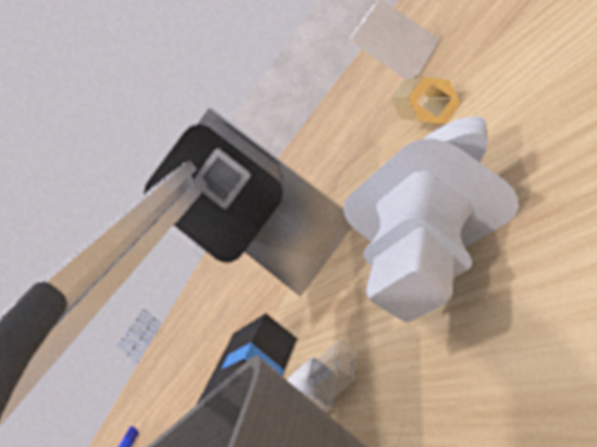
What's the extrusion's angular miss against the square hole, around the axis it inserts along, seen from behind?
17.9 degrees clockwise
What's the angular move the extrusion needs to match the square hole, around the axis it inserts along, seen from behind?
17.9 degrees counterclockwise
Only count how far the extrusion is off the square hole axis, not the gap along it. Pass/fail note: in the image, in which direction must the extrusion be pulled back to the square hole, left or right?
Right
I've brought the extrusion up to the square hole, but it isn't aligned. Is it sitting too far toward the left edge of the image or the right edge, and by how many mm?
The left edge, 16 mm
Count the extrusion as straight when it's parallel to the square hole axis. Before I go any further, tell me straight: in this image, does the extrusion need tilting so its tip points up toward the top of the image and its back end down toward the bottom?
No
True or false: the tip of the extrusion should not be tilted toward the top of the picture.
True
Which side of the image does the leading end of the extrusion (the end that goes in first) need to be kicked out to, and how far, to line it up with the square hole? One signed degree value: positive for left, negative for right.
6.9°
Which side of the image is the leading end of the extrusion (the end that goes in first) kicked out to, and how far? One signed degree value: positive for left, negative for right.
-6.9°
